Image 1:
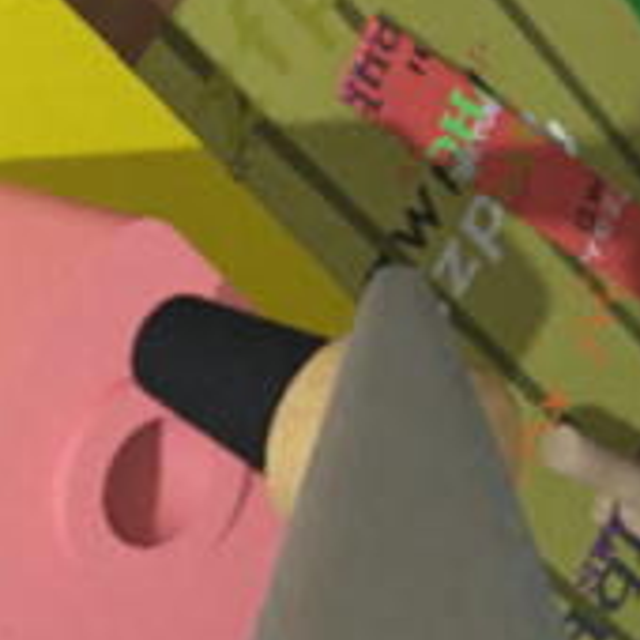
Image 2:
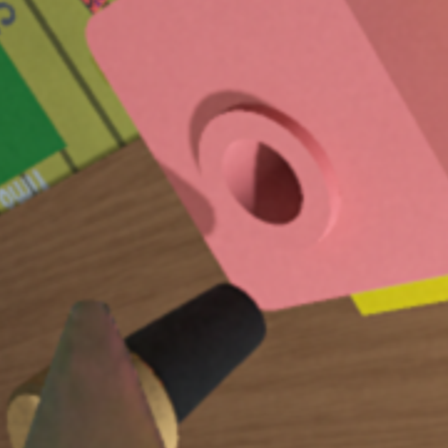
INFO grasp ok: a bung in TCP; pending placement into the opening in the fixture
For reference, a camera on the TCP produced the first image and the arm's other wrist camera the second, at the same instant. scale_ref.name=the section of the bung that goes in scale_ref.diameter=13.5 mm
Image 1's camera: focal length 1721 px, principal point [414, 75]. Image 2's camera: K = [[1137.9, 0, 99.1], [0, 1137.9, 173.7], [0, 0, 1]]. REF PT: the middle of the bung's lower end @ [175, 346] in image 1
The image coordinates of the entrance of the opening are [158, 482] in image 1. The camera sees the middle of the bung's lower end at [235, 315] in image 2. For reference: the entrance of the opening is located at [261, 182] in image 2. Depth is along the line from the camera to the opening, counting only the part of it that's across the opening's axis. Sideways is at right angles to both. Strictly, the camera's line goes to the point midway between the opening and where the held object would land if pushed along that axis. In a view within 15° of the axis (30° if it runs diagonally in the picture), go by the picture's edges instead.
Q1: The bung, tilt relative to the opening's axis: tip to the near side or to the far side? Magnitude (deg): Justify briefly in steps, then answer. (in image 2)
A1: Tip at [235, 315]
20 mm back along its center line: [145, 384]
If it were straight, that would be at [146, 397]
The difference has a component of 6.3 px to the near side
At about 3.68 px/mm, that's 6.3 / 3.68 = 1.7 mm
Its tail end leans asin(1.7 / 20) = 5° that way, so its tip points to the far side
Answer: 5° to the far side
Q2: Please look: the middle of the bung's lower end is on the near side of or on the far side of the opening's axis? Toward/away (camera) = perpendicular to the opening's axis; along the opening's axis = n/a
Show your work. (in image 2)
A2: Image 2: tip at [235, 315], opening at [261, 182]
Image 1: tip at [175, 346], opening at [158, 482]
Let g be the gap along the axis, d the offset away from image 2's camera, and s the offset downward in image 2
s ≈ 11.8 mm
In image 2 it looks 15.2 mm out along the axis: 0.76 g + 0.65 d - 0.03 s = 15.2
In image 1 it looks -12.2 mm across the axis (down is positive): -1.0 d + 0.09 s = -12.2
Solving: g = 9.1 mm, d = 13.3 mm
Answer: far side
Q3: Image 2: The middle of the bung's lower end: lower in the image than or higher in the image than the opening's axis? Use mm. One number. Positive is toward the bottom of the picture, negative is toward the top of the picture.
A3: +11.8
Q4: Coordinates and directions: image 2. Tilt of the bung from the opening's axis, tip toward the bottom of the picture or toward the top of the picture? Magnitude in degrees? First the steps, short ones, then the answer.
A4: Tip at [235, 315]
20 mm back along its center line: [145, 384]
If it were straight, that would be at [146, 397]
The difference has a component of 10.9 px toward the top of the picture
At about 7.53 px/mm, that's 10.9 / 7.53 = 1.4 mm
Its tail end leans asin(1.4 / 20) = 4° that way, so its tip points toward the bottom of the picture
Answer: 4° down
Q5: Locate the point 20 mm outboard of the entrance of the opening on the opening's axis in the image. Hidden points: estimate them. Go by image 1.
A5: [282, 537]
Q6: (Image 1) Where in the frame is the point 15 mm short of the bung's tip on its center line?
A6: [276, 396]
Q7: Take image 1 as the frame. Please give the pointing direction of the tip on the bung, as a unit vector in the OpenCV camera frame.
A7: [-0.71, -0.20, 0.68]
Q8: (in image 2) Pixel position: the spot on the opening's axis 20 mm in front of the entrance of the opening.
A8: [172, 256]
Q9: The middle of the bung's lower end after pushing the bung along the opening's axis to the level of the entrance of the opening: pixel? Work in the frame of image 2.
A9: [272, 282]
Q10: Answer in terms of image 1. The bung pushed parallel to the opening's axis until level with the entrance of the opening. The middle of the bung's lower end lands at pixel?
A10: [121, 327]
